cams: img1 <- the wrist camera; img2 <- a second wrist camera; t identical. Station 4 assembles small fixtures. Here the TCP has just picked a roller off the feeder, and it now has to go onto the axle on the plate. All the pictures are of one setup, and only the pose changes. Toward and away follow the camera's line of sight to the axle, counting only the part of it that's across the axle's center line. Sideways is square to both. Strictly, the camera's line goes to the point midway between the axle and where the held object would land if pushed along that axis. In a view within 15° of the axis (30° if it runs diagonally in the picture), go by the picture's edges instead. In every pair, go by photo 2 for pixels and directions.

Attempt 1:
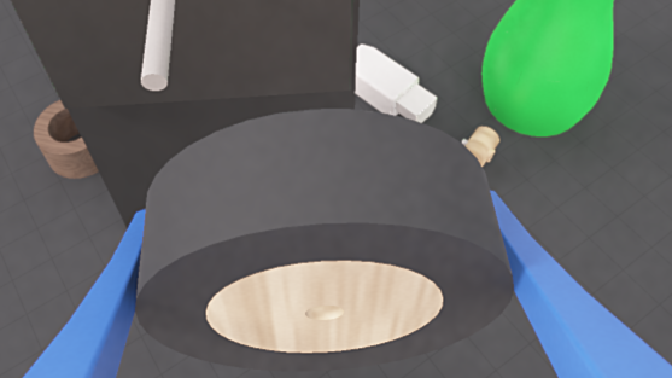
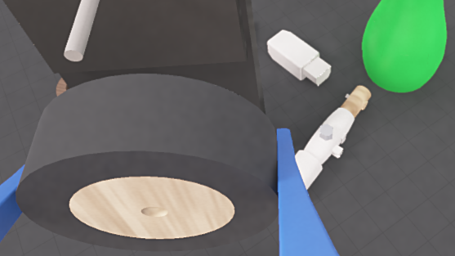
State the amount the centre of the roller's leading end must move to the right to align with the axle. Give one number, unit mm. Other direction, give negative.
-26.0
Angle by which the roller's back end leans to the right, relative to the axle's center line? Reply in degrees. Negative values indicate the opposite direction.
0
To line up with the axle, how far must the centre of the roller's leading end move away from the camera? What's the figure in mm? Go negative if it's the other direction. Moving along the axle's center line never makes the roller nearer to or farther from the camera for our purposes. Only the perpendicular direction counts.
12.3
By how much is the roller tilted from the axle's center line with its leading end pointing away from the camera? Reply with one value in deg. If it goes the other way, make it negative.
0
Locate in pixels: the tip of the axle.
(73, 55)
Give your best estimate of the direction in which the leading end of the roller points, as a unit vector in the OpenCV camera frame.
[-0.04, -0.78, 0.63]

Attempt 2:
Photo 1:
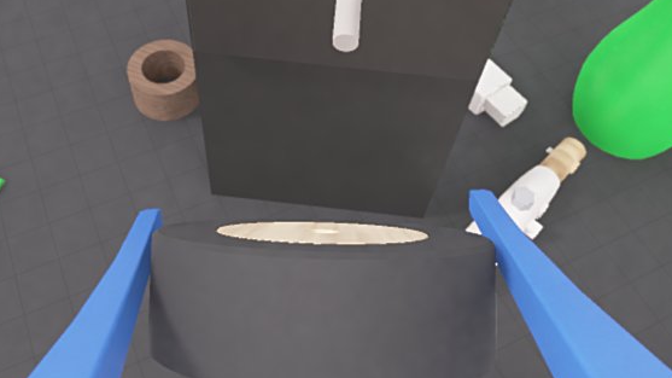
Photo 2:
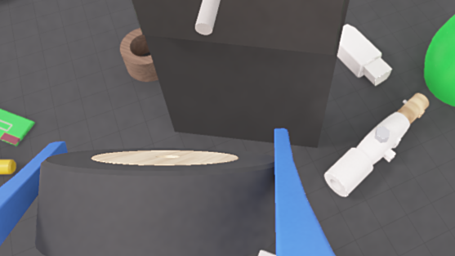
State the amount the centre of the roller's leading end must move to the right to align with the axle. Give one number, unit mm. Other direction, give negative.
0.2
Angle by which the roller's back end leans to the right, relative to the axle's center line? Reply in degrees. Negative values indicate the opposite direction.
13
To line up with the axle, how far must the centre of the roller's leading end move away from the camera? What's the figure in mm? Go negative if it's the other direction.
-4.0
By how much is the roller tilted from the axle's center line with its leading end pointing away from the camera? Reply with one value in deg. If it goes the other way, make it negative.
-29
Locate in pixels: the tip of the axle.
(203, 28)
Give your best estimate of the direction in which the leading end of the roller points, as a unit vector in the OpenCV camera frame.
[0.02, -0.99, 0.10]

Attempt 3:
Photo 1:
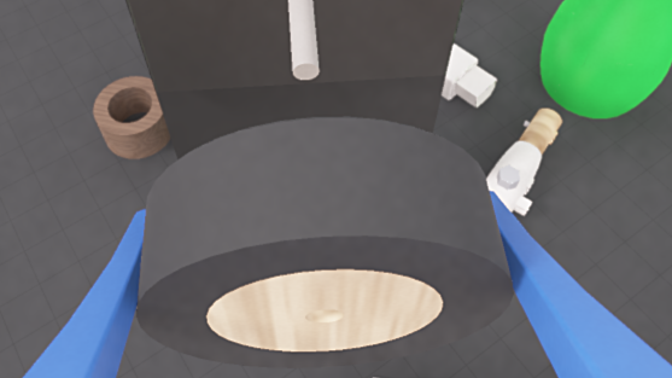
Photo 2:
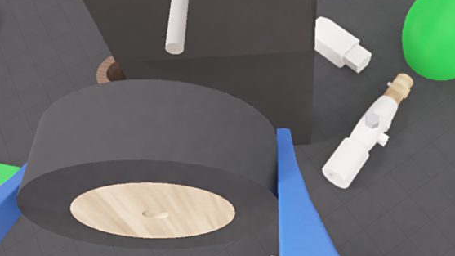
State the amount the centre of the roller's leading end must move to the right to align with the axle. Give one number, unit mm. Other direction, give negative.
0.0
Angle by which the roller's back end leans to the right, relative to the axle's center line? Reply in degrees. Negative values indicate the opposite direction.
0
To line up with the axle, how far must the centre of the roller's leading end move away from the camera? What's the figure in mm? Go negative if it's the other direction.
0.0
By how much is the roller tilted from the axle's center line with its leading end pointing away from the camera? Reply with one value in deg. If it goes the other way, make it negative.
0
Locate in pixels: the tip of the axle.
(174, 48)
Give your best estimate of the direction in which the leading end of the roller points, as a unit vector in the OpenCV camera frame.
[-0.05, -0.80, 0.60]

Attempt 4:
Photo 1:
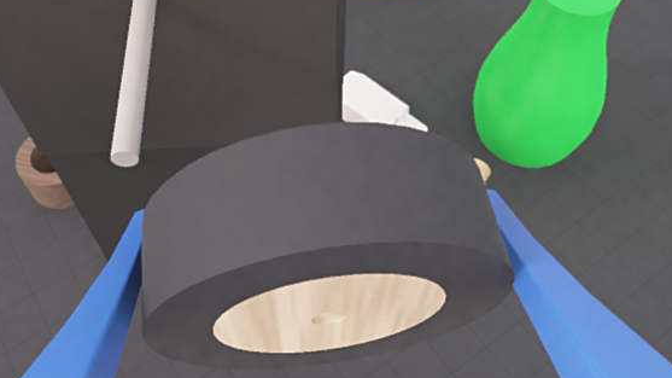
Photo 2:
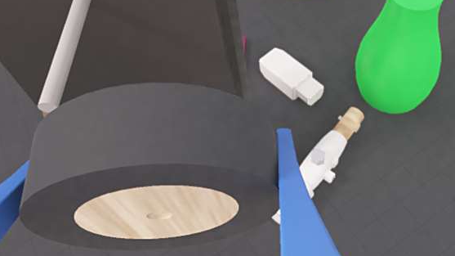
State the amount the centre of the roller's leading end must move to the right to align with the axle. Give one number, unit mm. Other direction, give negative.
-28.1
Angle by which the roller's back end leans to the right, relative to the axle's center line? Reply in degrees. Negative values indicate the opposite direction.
6
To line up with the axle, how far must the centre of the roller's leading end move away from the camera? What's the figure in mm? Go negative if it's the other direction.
17.9
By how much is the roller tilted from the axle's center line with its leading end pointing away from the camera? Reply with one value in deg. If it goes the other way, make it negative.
-1
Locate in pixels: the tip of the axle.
(47, 107)
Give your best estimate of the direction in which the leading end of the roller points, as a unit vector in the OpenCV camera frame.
[-0.13, -0.81, 0.57]

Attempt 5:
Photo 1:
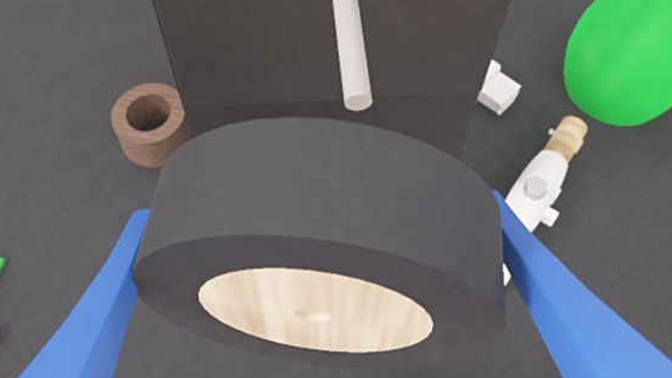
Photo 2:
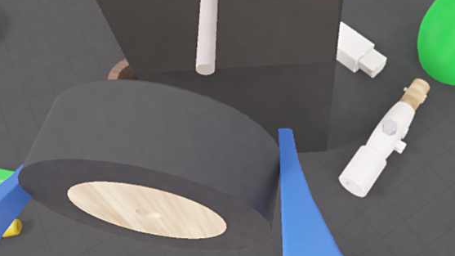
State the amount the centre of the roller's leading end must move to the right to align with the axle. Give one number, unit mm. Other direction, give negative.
7.2
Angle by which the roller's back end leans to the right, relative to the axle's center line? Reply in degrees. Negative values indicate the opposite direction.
-10
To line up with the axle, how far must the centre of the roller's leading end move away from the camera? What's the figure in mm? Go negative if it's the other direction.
-1.7
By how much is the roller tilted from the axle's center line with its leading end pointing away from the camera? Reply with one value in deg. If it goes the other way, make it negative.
-2
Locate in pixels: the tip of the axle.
(205, 69)
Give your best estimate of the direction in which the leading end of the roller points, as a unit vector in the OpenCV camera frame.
[0.14, -0.80, 0.58]
